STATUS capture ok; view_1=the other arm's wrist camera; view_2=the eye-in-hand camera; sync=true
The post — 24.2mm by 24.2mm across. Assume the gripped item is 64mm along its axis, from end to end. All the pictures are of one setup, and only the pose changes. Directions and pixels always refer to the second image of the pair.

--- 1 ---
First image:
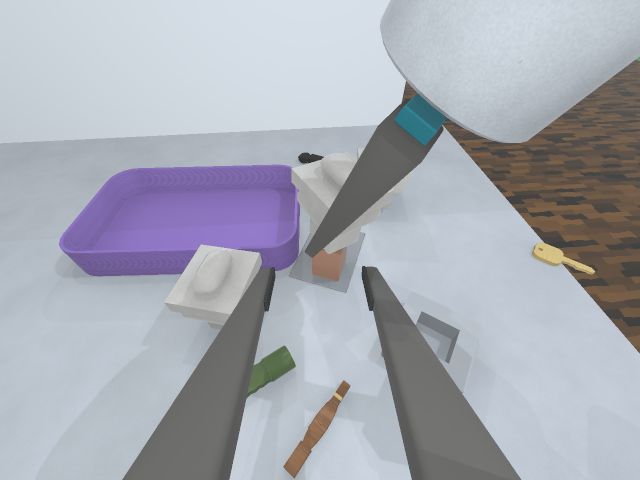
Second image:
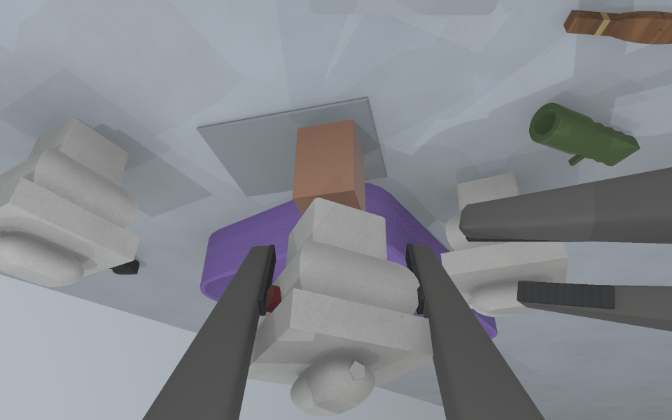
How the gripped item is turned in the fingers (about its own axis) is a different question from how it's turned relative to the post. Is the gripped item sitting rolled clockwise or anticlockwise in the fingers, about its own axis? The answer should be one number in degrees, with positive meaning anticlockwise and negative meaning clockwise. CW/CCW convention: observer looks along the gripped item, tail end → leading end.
-26
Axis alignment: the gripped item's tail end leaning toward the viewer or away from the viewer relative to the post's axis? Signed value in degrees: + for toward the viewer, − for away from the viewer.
4
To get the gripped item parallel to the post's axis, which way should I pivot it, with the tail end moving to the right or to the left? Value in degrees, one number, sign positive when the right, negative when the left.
1
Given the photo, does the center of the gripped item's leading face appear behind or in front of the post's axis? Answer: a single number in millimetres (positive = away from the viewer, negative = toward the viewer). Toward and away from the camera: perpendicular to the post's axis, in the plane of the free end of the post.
-4
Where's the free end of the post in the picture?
(330, 211)

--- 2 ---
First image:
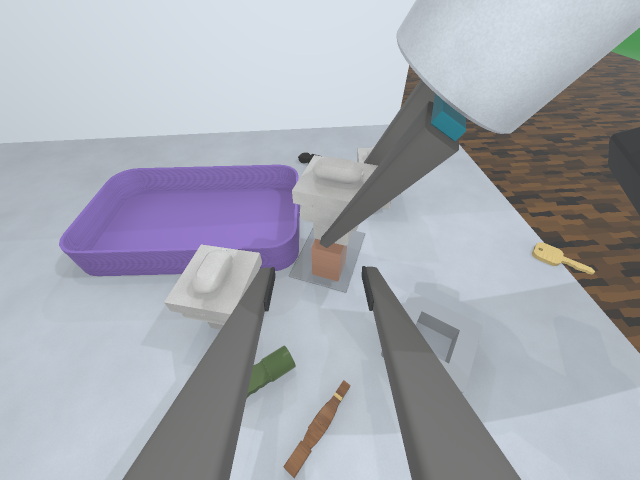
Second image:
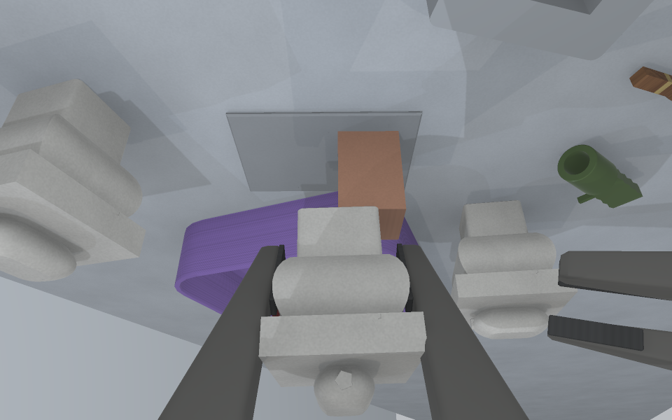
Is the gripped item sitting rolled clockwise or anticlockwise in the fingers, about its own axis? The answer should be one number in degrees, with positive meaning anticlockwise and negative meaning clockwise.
0
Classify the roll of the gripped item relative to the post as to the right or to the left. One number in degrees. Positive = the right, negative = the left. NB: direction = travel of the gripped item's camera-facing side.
0
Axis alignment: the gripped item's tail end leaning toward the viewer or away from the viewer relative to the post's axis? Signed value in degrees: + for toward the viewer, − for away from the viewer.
0
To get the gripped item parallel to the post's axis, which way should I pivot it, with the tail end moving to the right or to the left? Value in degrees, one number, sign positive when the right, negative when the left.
-1
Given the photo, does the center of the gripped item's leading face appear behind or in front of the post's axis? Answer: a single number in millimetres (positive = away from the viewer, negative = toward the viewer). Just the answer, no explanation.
-1
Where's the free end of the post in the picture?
(370, 225)

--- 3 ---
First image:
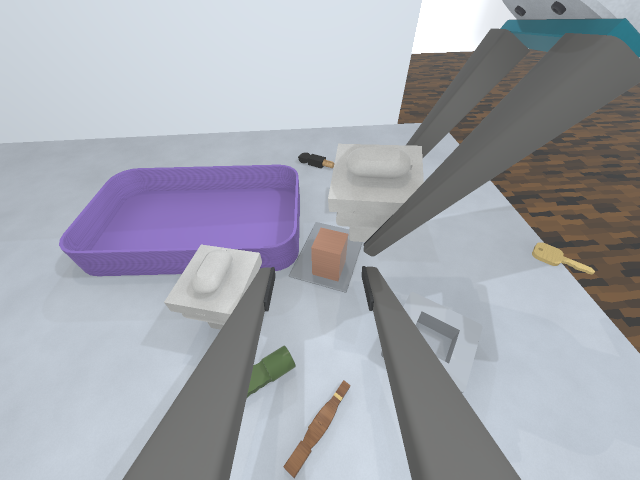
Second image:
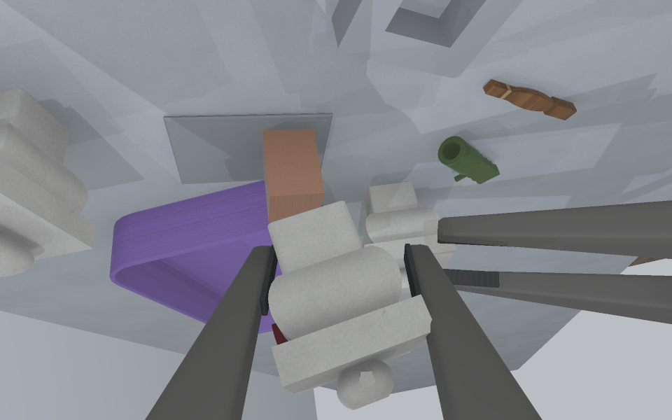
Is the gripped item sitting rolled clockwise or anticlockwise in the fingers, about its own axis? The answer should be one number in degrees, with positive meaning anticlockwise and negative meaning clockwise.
-1
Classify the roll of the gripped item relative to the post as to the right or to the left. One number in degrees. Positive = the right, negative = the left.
-9
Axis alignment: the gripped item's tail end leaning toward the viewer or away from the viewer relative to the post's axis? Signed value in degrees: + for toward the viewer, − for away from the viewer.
-3
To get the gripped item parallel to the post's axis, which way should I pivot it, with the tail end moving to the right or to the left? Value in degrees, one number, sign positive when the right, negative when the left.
-10
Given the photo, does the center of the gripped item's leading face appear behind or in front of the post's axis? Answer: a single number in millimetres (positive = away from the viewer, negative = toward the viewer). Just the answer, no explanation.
-30
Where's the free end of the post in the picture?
(295, 208)

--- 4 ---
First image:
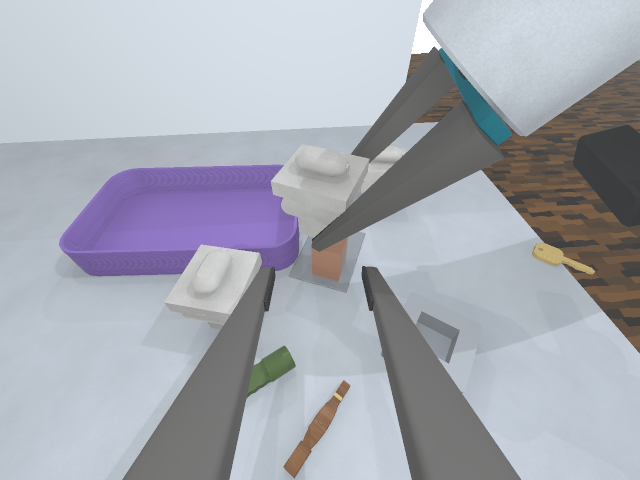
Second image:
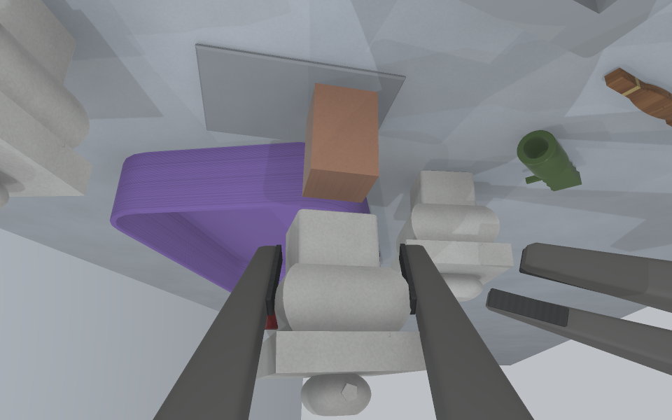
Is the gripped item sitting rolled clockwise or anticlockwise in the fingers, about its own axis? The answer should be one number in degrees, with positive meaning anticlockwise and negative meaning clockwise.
-17
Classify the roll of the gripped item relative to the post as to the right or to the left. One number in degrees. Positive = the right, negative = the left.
5
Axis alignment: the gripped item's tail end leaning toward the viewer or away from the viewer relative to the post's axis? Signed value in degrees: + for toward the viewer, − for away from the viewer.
0
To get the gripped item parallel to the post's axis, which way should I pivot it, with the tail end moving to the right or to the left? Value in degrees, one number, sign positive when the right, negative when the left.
-3
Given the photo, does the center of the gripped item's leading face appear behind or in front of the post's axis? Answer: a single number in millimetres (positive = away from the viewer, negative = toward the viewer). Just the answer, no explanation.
7
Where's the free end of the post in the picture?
(338, 187)

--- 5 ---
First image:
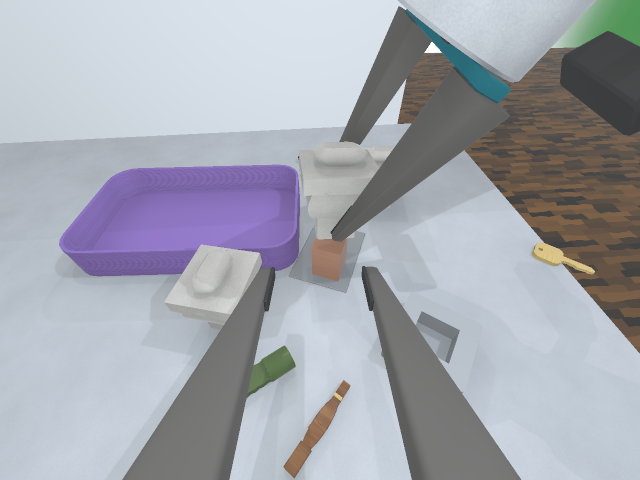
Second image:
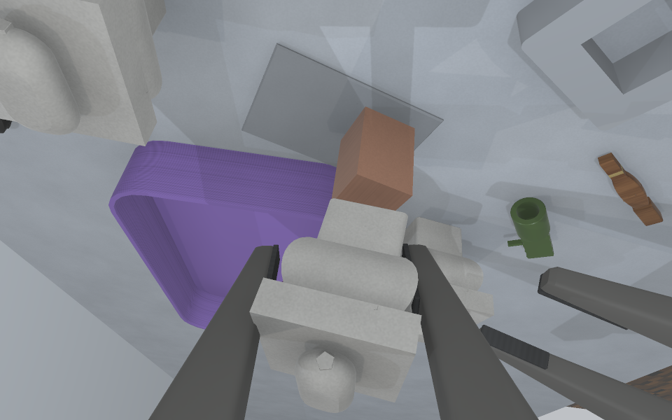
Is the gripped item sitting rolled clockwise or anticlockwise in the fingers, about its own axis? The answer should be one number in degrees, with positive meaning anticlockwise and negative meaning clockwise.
-1
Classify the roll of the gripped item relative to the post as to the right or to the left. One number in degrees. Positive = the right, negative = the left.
-25
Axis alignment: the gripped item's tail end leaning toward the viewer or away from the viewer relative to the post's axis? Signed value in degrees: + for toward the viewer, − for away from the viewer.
3
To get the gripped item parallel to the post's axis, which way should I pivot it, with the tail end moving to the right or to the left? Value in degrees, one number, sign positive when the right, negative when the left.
7
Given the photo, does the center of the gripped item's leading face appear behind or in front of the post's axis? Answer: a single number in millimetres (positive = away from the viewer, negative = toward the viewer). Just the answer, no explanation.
-2
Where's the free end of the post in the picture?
(370, 200)
